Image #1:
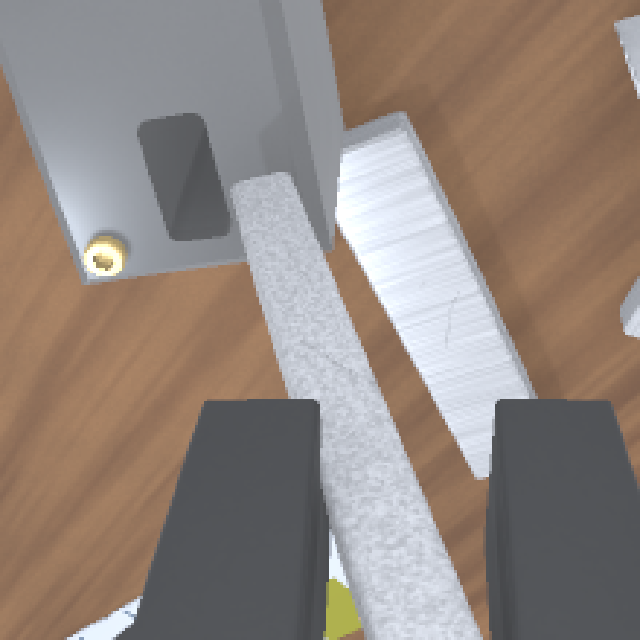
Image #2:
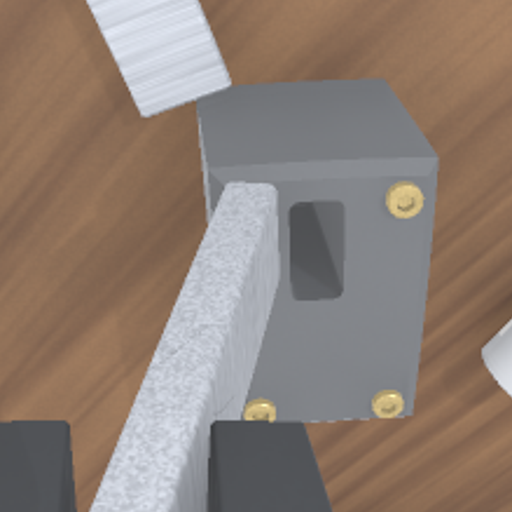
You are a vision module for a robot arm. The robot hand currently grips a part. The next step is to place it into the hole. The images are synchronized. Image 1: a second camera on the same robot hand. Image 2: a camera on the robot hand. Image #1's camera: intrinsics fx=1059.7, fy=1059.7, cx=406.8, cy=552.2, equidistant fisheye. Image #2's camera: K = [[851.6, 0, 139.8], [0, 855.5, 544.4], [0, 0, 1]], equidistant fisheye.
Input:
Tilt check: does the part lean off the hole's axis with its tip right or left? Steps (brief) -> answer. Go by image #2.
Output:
Tip at (254, 231)
50 mm back along its center line: (162, 498)
If it were straight, that would be at (306, 498)
The difference has a component of 140.0 px left
At about 10.42 px/mm, that's 140.0 / 10.42 = 13.4 mm
Its tail end leans asin(13.4 / 50) = 16° that way, so its tip points right
Answer: Right

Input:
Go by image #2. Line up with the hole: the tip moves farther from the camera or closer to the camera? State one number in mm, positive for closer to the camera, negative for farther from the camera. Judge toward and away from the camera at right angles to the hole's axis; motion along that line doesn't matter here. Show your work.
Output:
Image #2: tip at (254, 231), hole at (317, 252)
Image #1: tip at (272, 233), hole at (185, 179)
Let g be the gap along the axis, d the offset away from image #2's camera, and s the offset to the right in image #2
s ≈ -8.0 mm
In image #2 it looks -5.3 mm out along the axis: 0.54 g + 0.84 d + 0.05 s = -5.3
In image #1 it looks 3.0 mm out along the axis: 0.53 g - 0.64 d + 0.56 s = 3.0
Solving: g = 4.0 mm, d = -8.4 mm
Answer: -8.4

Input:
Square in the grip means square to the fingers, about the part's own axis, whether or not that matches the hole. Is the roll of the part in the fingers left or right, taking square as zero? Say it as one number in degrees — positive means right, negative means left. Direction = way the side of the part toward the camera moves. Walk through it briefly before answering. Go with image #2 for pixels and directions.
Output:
Across its tip, its midline runs from (233, 230) to (274, 232)
Square in the fingers, that would run from (233, 228) to (274, 235)
So it's rolled about 7° left
Answer: -7

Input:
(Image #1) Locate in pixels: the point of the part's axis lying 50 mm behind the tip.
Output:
(380, 536)

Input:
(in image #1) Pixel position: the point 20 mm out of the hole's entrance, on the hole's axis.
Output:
(154, 278)

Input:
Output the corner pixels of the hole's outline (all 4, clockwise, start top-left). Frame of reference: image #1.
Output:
(133, 122), (201, 111), (234, 234), (170, 243)

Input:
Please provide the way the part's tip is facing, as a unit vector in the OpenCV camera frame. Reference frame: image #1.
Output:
[-0.27, -0.71, 0.65]

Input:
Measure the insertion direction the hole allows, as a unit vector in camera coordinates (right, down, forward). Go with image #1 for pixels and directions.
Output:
[0.00, -0.77, 0.64]

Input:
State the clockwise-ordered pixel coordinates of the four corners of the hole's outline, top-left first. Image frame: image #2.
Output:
(288, 202), (345, 199), (343, 298), (290, 301)

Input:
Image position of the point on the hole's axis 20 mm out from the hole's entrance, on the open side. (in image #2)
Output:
(341, 332)

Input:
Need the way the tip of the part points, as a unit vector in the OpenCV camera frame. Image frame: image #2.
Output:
[0.27, -0.77, 0.58]

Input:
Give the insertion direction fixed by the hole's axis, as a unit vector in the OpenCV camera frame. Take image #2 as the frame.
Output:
[0.00, -0.77, 0.64]

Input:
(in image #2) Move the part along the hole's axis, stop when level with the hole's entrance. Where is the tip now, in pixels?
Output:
(251, 217)

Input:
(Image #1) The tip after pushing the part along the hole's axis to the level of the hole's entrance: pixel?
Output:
(275, 214)

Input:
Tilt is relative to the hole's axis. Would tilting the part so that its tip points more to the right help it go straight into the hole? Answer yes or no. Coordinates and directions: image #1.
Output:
yes
